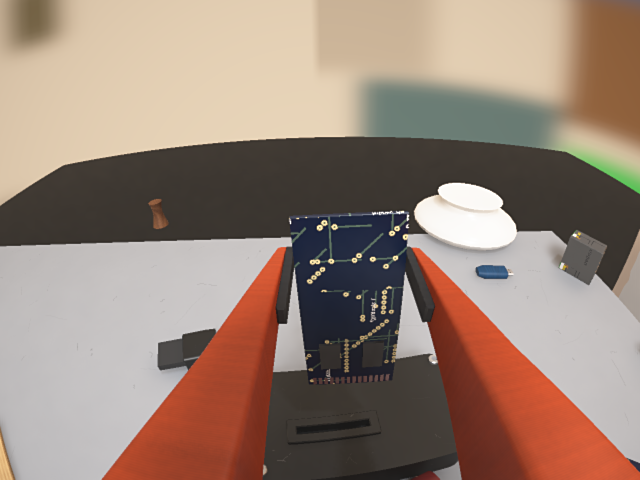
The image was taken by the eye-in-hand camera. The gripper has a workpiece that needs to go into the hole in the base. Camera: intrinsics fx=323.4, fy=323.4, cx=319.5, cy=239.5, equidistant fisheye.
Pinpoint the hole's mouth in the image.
[333, 426]
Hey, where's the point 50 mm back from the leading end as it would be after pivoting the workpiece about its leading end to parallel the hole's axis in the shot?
[359, 272]
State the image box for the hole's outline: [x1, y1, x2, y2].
[296, 418, 370, 433]
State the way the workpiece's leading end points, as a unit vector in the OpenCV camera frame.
[0.06, 0.89, 0.44]
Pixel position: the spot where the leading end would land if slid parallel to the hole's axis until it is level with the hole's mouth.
[346, 422]
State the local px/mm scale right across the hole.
2.3
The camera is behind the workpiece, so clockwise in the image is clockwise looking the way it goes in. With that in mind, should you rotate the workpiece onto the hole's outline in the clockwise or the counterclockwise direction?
Rotate it in the counterclockwise direction.
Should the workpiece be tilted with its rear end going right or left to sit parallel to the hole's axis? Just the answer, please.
right
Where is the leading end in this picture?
[350, 381]
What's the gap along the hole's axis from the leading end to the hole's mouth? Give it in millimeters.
33.3 mm
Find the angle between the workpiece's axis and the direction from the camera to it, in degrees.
38°
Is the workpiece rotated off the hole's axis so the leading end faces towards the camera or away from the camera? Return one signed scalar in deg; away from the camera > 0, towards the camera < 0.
-4
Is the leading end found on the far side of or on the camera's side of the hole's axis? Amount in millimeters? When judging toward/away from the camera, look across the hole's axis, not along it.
far side, 2.7 mm
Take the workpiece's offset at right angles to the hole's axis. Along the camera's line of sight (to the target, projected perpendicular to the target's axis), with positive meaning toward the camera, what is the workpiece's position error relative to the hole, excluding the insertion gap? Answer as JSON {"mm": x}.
{"mm": -2.7}
